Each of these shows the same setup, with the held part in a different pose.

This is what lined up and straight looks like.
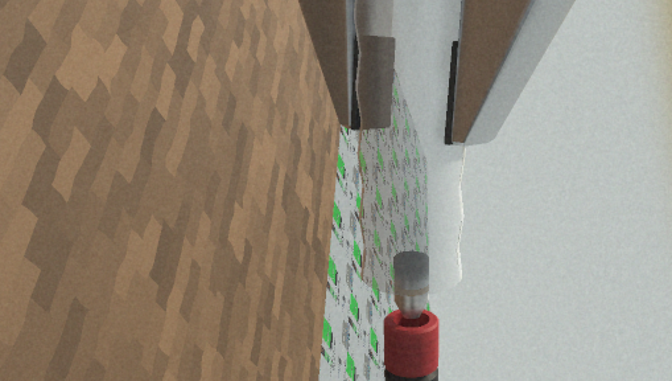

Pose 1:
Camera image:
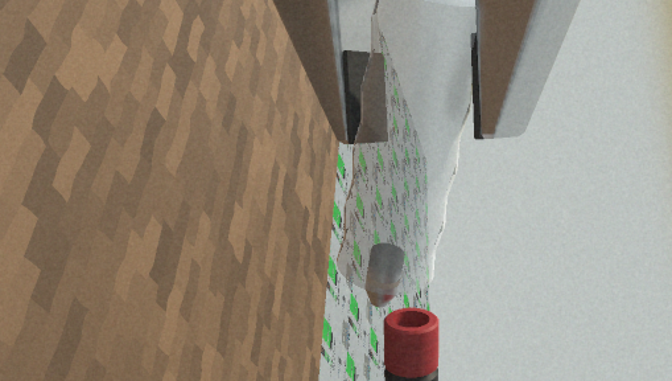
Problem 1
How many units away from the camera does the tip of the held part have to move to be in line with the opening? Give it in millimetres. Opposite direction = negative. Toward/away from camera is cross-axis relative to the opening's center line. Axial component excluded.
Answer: -5.7

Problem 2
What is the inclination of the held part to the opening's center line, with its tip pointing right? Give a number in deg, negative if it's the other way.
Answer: -10

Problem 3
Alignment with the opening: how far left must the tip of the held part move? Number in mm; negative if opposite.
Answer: -5.7
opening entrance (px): (411, 319)
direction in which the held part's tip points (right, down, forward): [-0.17, 0.85, 0.49]

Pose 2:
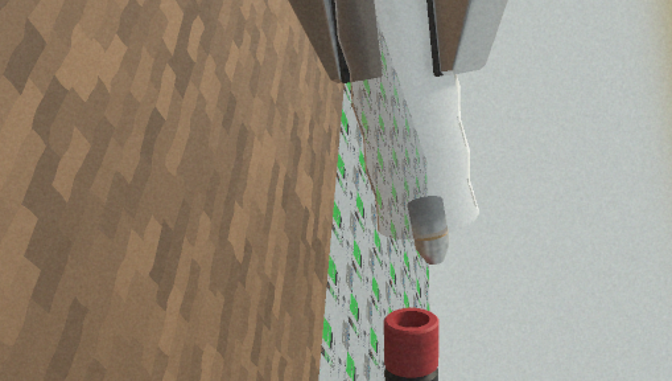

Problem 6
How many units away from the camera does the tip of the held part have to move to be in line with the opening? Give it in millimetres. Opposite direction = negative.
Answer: -2.1

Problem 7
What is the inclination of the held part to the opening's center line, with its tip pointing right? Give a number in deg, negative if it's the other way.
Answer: +10

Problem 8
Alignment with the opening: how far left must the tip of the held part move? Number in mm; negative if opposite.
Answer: +4.1
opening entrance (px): (411, 319)
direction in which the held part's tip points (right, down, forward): [0.18, 0.92, 0.36]

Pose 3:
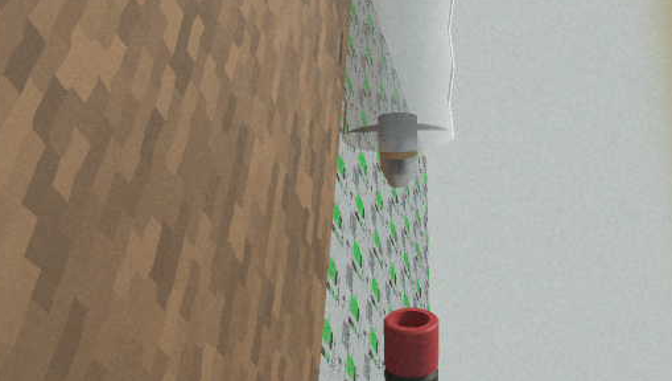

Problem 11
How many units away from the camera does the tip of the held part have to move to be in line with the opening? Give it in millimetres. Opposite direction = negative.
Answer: +3.0

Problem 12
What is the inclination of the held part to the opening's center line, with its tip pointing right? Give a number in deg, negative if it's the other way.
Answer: +1

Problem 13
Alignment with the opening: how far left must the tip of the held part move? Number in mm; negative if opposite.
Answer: -1.9
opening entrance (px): (411, 319)
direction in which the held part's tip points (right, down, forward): [0.02, 0.92, 0.39]

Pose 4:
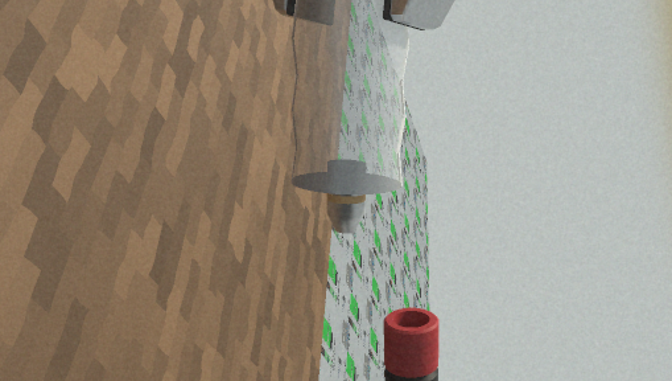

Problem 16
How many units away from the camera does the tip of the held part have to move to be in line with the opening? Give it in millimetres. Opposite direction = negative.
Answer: +5.3

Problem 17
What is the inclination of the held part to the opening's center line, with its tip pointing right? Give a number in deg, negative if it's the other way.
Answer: -3

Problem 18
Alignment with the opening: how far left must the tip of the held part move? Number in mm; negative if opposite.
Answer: -10.6
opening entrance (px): (411, 319)
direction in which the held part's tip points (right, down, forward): [-0.05, 0.96, 0.28]

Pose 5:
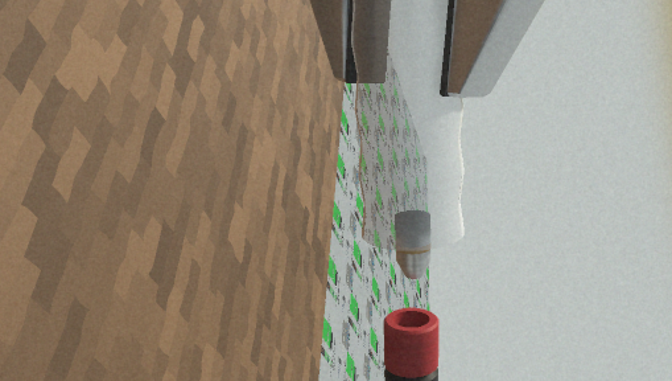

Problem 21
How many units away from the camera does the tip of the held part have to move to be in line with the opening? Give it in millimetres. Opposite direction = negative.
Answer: -1.1

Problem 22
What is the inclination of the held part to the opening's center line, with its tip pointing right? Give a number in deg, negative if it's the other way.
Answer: +2

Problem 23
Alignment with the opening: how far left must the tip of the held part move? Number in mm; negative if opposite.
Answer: +0.5
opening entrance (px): (411, 319)
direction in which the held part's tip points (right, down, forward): [0.03, 0.94, 0.34]

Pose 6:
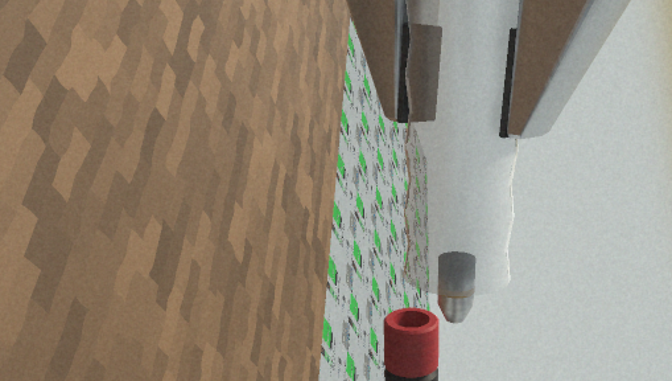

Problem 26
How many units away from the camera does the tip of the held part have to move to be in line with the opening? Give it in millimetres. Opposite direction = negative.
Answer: +5.6

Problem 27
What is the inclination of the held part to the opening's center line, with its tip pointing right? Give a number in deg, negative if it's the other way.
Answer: -1

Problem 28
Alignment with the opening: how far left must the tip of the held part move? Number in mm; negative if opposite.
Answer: +7.3
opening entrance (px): (411, 319)
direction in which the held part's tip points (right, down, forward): [-0.01, 0.95, 0.32]

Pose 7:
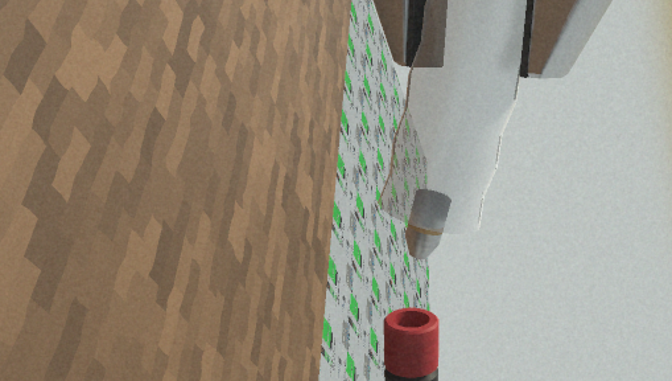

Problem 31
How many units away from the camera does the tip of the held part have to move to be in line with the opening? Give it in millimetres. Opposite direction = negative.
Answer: -0.4

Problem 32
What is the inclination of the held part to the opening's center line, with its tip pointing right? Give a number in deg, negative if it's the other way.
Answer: -14

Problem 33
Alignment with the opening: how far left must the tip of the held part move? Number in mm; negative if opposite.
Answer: +1.1
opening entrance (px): (411, 319)
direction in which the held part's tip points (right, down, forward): [-0.24, 0.91, 0.34]
